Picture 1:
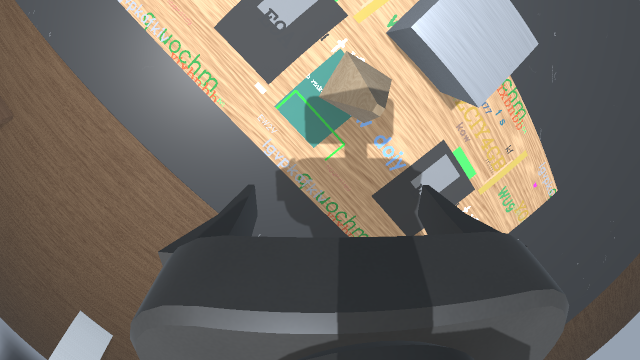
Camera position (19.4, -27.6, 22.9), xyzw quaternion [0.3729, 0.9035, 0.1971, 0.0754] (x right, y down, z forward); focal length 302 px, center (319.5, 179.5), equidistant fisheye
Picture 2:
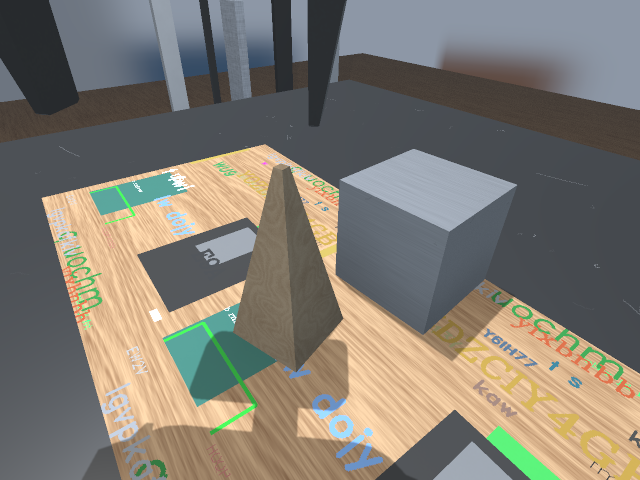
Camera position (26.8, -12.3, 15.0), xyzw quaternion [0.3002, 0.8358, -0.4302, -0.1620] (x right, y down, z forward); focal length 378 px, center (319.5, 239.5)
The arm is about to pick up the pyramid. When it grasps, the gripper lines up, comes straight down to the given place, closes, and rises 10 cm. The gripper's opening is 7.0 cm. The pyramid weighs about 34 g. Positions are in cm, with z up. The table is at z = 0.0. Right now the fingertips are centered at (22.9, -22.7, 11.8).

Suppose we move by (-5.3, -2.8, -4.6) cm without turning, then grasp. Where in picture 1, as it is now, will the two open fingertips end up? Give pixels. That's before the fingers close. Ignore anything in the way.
(301, 55) and (433, 62)

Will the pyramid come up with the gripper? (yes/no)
no

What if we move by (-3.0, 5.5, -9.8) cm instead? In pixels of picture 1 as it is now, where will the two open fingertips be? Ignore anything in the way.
(363, 159) and (449, 160)

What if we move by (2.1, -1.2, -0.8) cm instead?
(211, 203) and (363, 205)
